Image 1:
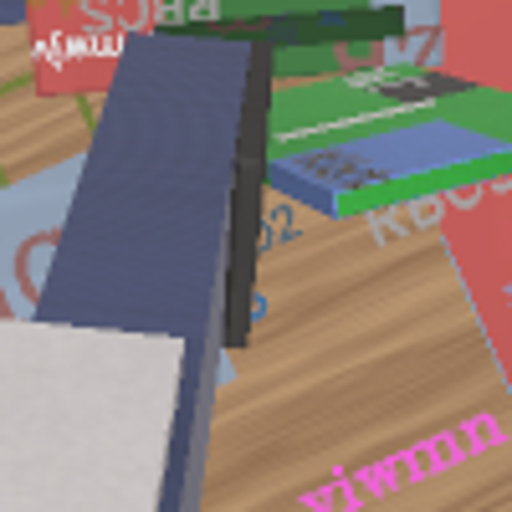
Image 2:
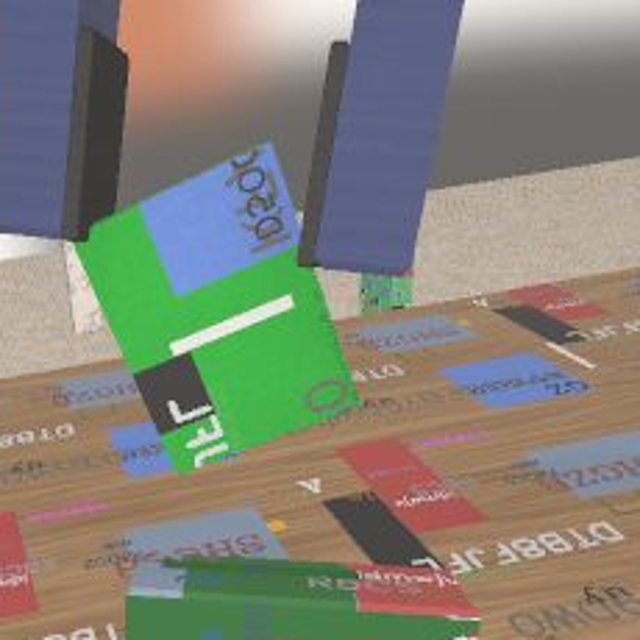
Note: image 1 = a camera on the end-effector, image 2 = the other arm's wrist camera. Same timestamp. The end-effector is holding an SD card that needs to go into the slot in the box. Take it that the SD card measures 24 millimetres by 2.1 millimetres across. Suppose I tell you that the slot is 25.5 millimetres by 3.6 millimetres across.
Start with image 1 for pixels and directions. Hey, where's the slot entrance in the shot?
(279, 31)
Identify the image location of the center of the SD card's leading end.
(290, 98)
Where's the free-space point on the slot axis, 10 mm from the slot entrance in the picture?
(283, 71)
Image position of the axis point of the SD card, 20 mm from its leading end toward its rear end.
(397, 139)
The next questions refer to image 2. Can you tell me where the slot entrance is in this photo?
(259, 569)
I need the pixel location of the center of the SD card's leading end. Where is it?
(266, 439)
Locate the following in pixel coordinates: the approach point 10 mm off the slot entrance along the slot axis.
(265, 495)
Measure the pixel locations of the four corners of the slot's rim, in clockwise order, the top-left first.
(163, 559), (357, 570), (360, 580), (161, 567)
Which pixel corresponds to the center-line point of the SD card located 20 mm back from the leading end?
(207, 290)
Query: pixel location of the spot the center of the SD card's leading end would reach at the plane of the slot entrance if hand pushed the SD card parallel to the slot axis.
(256, 570)
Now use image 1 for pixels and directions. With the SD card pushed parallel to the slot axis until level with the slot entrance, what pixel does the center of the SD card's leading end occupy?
(282, 27)
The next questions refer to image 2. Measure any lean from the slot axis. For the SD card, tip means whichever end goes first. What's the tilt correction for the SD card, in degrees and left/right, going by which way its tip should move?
24° left
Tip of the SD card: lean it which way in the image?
Left
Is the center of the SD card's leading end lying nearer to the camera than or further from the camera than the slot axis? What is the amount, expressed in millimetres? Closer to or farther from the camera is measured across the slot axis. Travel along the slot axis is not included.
0.4 mm nearer
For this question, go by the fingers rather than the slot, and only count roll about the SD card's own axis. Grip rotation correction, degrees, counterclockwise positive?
-13°
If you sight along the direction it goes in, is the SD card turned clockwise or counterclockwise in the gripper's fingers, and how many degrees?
Counterclockwise, 13 degrees
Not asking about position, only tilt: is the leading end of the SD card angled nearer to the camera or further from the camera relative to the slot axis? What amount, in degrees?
13 degrees further
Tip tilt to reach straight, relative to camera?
13° toward the camera.
